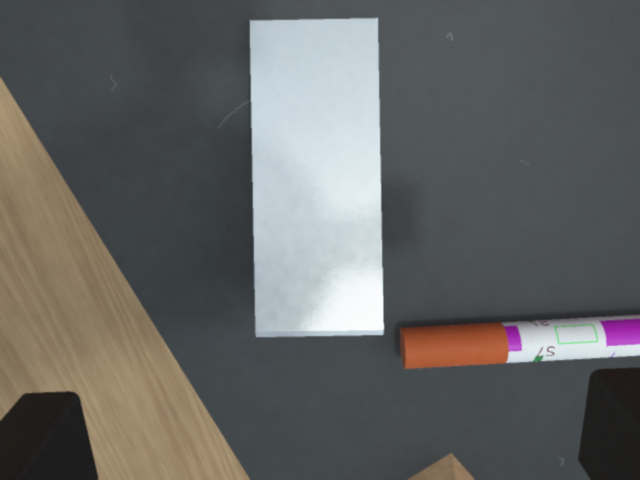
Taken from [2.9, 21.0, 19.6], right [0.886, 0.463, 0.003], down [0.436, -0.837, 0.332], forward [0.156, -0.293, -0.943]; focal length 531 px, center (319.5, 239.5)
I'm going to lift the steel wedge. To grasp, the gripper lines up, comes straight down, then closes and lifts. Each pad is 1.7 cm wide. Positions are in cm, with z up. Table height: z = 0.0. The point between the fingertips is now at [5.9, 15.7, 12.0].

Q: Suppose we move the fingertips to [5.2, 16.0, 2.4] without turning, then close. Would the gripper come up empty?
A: No.

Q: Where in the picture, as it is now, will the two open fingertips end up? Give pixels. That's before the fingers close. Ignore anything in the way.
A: [185, 230] and [435, 218]

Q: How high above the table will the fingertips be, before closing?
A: 2.4 cm

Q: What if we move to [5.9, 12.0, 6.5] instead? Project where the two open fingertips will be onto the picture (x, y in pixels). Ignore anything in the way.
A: [123, 401] and [415, 389]

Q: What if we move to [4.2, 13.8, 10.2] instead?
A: [16, 412] and [418, 395]

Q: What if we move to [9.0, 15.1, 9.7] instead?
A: [253, 437] and [629, 422]

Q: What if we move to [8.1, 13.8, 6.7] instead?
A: [216, 387] and [514, 374]

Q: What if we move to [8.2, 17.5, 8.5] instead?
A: [269, 317] and [636, 301]

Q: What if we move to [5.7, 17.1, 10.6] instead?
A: [132, 330] and [577, 311]
